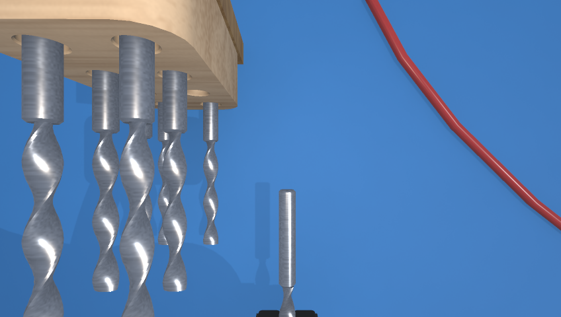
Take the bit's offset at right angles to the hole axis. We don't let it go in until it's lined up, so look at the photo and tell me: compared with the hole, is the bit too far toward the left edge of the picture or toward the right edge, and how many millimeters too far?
Toward the right edge, 35 mm
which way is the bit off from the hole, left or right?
right
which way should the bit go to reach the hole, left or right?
left
